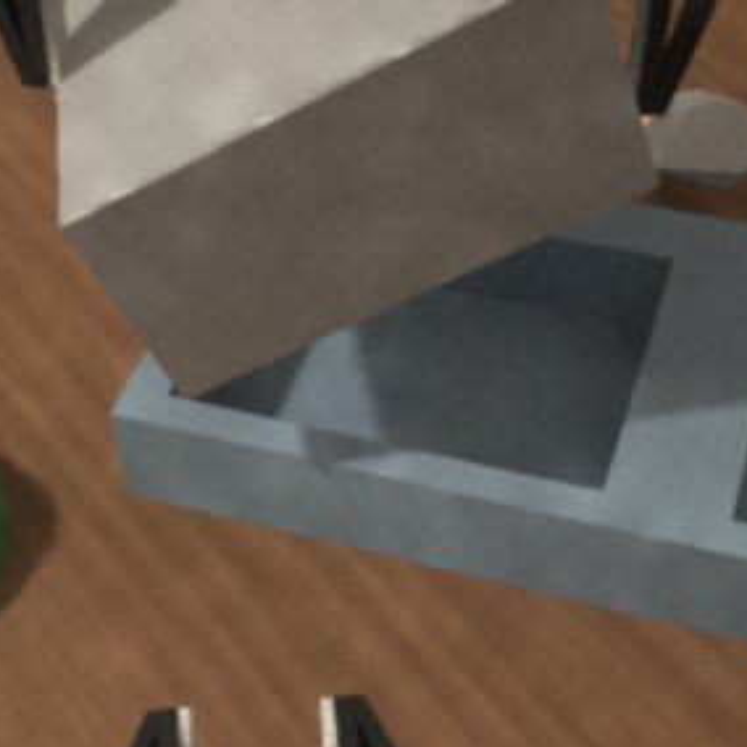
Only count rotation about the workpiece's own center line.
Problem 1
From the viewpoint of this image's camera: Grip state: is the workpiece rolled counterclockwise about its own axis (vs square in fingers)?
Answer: yes
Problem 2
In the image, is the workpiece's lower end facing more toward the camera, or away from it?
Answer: away
